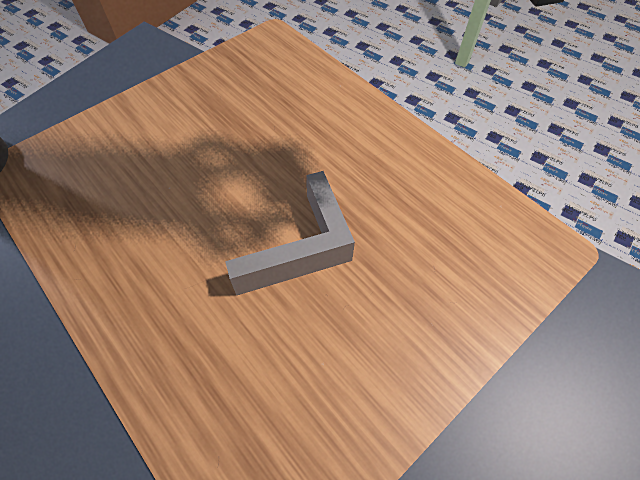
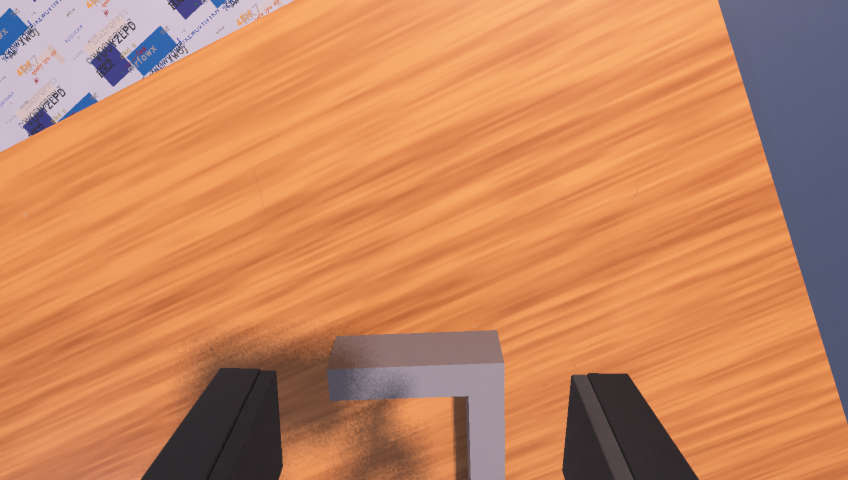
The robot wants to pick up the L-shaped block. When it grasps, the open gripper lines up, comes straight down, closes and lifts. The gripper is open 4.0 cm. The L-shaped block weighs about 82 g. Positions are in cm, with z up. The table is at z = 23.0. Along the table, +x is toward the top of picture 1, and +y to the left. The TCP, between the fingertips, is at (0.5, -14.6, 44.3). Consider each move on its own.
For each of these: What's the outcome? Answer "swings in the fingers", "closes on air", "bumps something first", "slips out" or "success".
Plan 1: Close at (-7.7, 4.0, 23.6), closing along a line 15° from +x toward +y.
success
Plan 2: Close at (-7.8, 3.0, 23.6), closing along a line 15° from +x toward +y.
success
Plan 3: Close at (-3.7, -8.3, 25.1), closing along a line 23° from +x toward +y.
closes on air
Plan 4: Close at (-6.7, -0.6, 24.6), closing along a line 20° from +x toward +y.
success
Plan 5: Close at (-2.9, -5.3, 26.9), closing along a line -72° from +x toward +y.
closes on air
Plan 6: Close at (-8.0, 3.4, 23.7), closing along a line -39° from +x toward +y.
bumps something first
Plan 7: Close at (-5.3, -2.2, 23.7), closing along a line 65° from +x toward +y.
bumps something first
